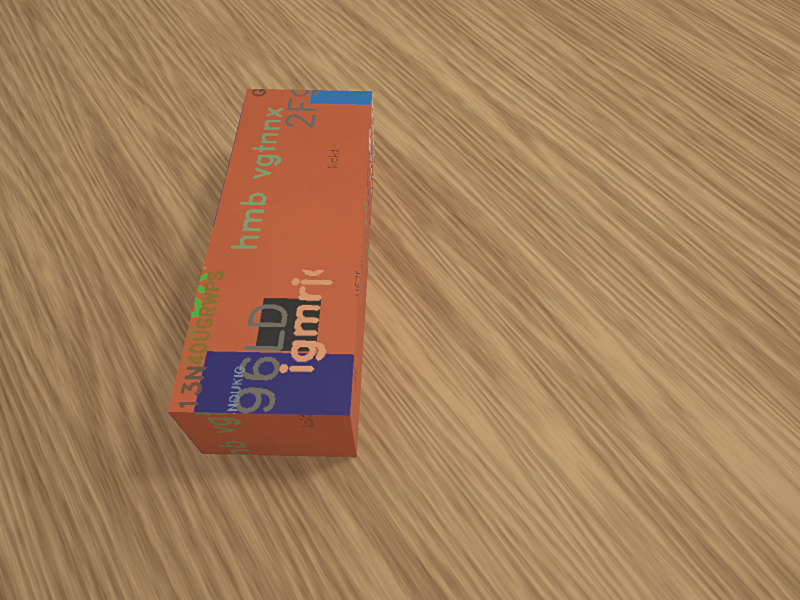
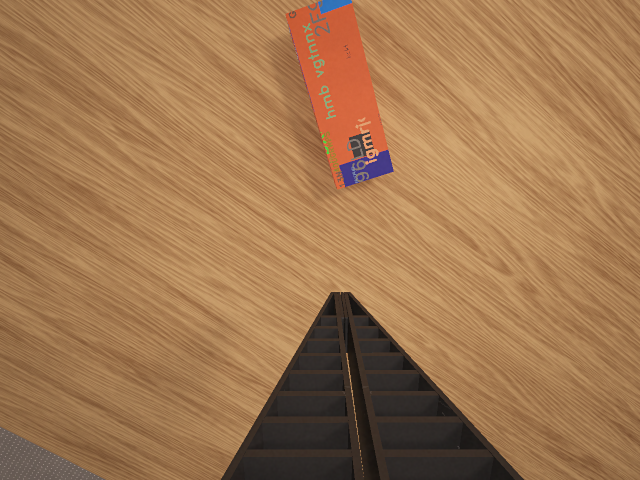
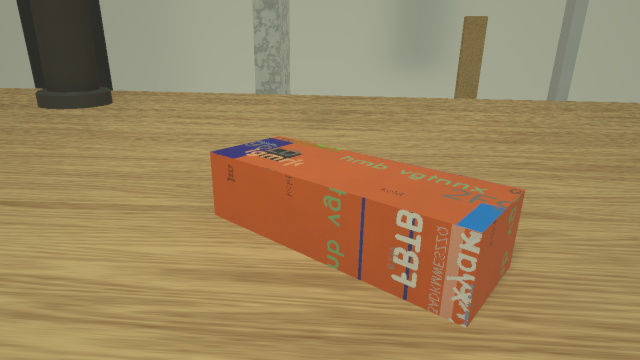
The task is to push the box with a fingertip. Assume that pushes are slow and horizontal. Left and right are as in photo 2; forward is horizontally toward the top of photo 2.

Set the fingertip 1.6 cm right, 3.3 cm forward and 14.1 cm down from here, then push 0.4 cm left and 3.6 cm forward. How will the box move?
It slides along with almost no turn.
